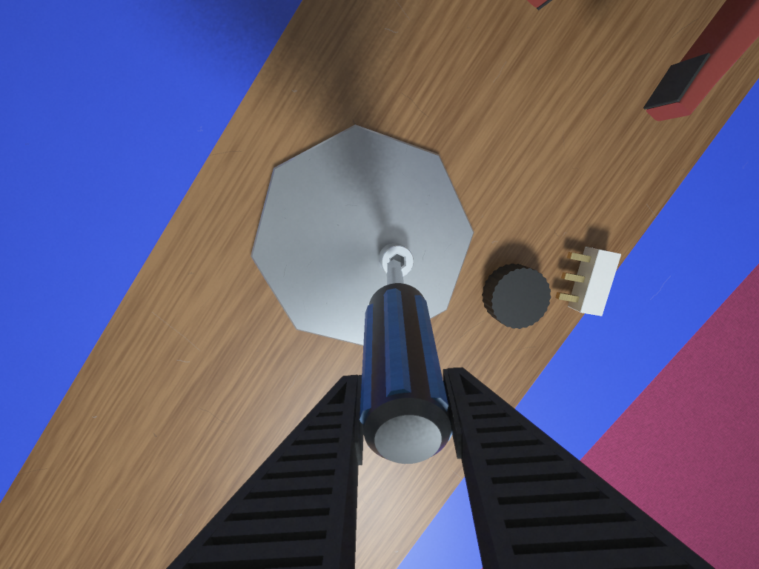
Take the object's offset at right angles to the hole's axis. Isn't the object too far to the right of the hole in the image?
No
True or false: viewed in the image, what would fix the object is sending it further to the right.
True
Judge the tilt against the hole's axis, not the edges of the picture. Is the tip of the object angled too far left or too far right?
Too far right
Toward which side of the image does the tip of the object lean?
Right
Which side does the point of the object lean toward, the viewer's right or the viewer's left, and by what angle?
The viewer's right, 9°
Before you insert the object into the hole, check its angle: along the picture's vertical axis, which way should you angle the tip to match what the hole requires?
Down
